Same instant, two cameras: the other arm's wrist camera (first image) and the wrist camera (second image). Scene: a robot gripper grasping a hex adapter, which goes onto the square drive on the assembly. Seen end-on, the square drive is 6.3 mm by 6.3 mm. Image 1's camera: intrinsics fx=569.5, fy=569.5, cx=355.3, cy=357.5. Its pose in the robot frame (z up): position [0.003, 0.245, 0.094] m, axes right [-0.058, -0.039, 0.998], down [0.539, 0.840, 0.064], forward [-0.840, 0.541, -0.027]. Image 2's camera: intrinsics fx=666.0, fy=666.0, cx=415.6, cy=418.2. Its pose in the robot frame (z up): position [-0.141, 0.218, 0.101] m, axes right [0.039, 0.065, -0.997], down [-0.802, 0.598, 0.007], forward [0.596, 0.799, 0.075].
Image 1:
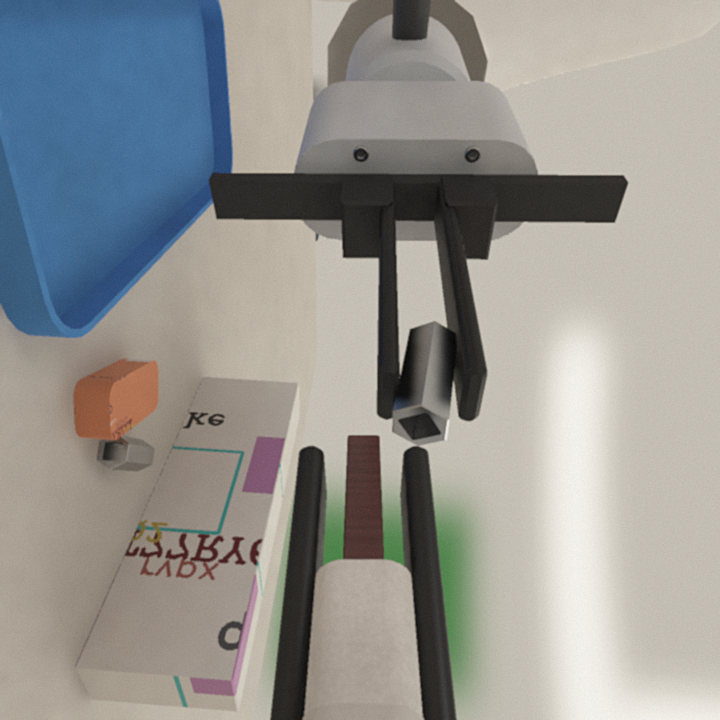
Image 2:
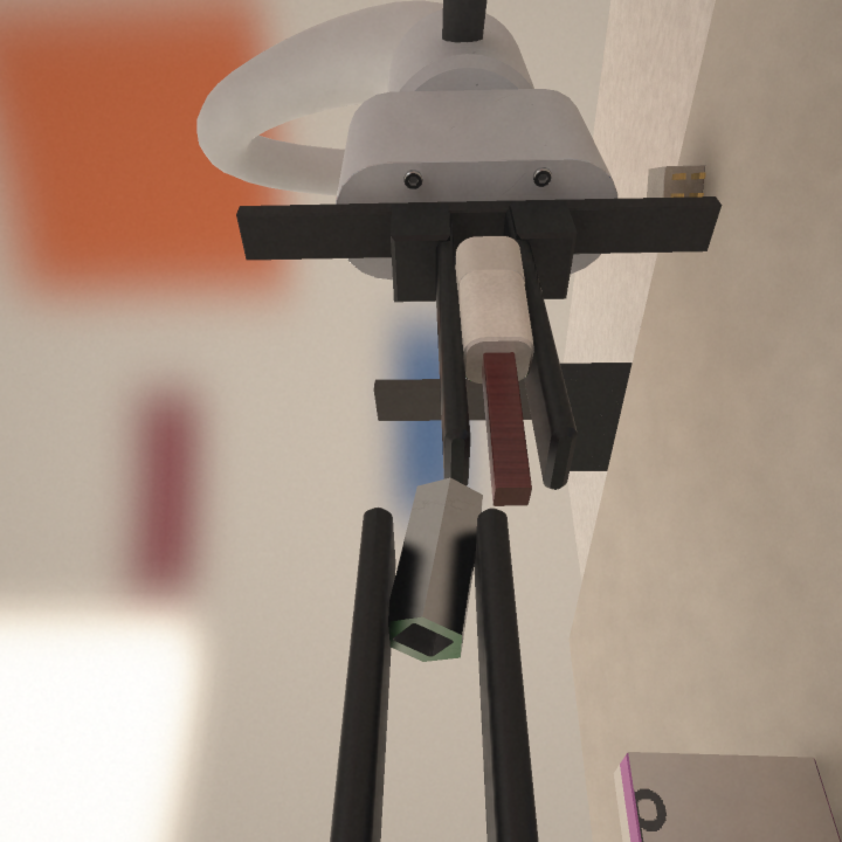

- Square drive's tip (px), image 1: (363,447)
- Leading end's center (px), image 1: (419,426)
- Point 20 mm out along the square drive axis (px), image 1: (363,388)
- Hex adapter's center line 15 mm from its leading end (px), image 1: (427,374)
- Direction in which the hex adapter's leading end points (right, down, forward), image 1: [-0.20, 0.67, -0.72]
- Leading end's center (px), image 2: (449,501)
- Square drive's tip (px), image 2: (512,497)
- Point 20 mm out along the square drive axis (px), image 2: (524,607)
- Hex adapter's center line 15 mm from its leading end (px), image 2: (435,576)
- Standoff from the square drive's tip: 2.5 mm
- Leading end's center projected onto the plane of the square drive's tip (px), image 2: (449,488)
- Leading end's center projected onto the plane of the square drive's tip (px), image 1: (420,435)

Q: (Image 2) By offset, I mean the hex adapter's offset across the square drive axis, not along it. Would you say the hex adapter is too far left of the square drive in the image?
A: Yes

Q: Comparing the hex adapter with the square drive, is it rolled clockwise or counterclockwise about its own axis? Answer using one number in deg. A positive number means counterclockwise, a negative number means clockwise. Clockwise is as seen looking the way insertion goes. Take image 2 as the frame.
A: -29

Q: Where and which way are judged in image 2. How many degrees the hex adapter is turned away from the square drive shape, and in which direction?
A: 29° clockwise

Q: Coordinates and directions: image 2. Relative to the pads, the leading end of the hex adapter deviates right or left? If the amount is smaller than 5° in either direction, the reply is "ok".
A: Right

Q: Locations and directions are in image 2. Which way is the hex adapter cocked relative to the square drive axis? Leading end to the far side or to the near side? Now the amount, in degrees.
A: 11° to the far side

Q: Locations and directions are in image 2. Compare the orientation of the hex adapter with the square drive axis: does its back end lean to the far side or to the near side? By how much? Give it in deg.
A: 11° to the near side

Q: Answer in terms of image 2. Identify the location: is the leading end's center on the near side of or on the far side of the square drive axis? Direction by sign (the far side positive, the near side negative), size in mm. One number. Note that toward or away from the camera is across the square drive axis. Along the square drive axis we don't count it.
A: -4.3

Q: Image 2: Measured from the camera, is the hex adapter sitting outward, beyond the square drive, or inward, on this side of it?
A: Inward

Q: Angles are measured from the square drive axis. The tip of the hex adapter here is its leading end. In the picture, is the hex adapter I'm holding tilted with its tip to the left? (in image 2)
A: No

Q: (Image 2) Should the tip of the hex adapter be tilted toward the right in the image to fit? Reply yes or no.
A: no
